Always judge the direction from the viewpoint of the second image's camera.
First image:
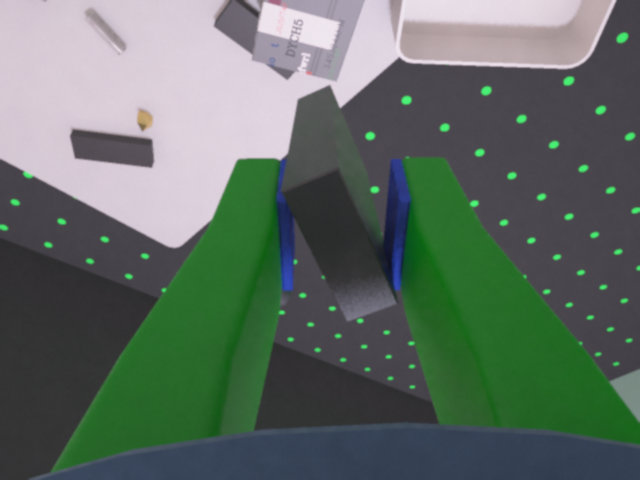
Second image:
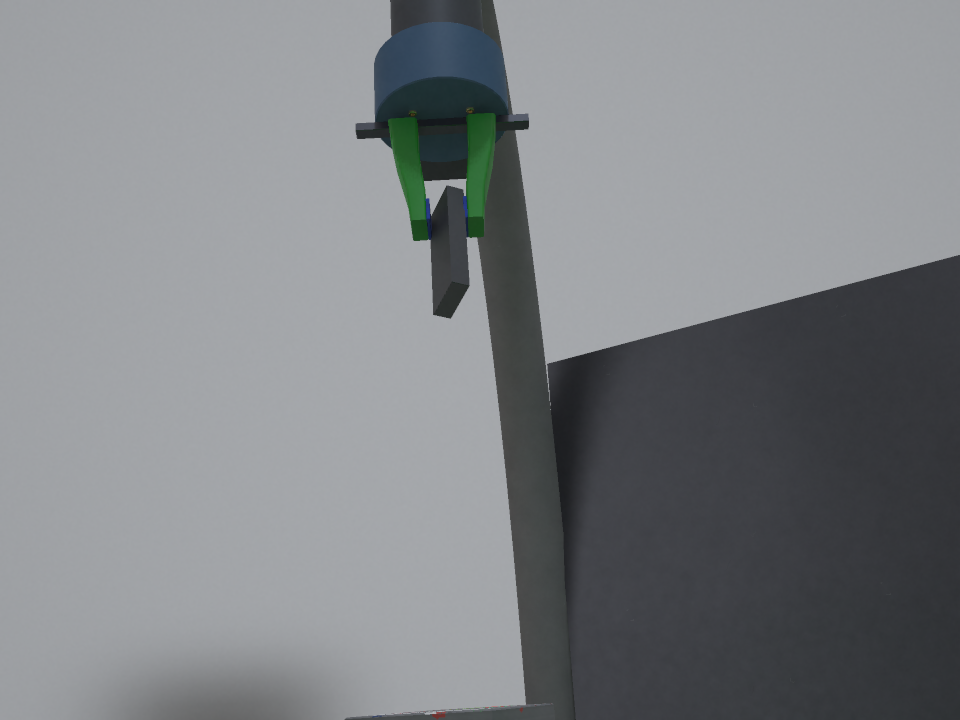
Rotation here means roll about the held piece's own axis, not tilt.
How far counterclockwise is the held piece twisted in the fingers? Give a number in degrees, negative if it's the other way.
-23
